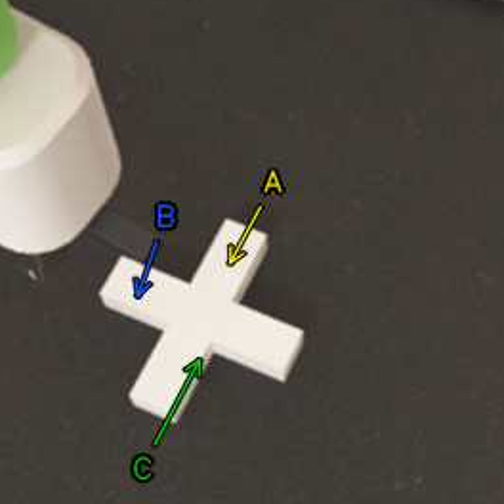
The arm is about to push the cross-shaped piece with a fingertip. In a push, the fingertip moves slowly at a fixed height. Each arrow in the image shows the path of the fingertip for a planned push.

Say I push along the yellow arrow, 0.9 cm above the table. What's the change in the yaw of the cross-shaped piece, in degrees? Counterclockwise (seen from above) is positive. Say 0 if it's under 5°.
0
